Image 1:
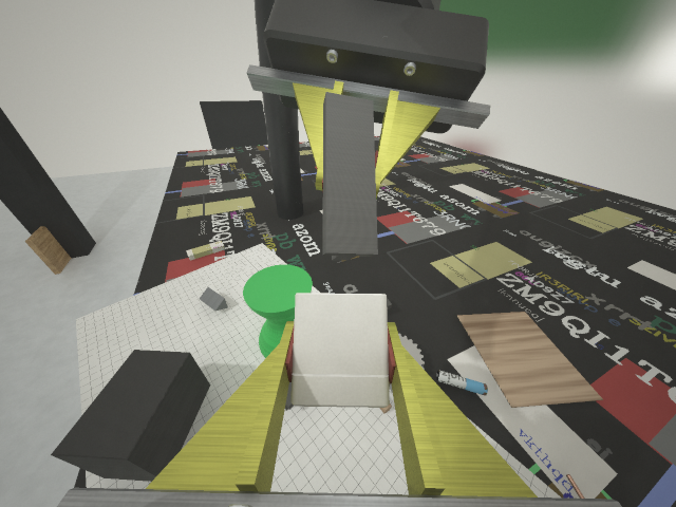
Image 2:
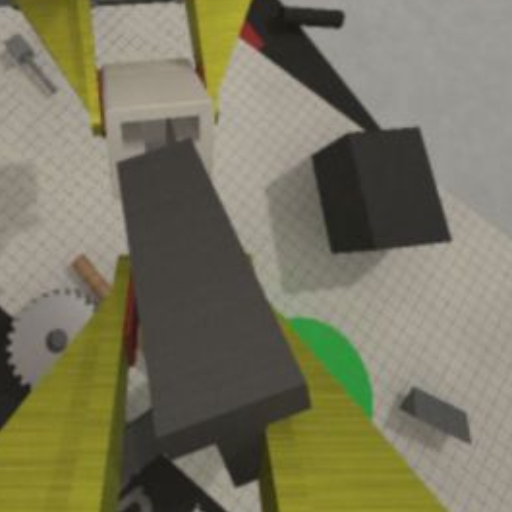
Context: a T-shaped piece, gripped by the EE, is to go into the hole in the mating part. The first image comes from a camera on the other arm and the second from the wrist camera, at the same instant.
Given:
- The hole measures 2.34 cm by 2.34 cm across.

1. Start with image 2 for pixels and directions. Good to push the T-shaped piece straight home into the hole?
Not yet. Tilt the T-shaped piece's rear end 2° to the far side, pivoting on its leading end. Twist it 14° clockwise, as seen from its rear end. Move the T-shaped piece 2 mm right and 1 mm to the far side. Then push it straight in.
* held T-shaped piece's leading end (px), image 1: (345,257)
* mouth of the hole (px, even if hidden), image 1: (340,294)
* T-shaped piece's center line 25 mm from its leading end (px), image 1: (344,200)
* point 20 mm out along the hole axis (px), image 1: (341,247)
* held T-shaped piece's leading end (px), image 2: (164,180)
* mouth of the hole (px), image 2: (162,152)
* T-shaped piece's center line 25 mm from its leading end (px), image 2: (183,243)
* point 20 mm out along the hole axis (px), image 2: (173,193)
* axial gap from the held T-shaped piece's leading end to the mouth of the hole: 15 mm
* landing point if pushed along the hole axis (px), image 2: (156,149)
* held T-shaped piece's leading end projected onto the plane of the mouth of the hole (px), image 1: (345,294)
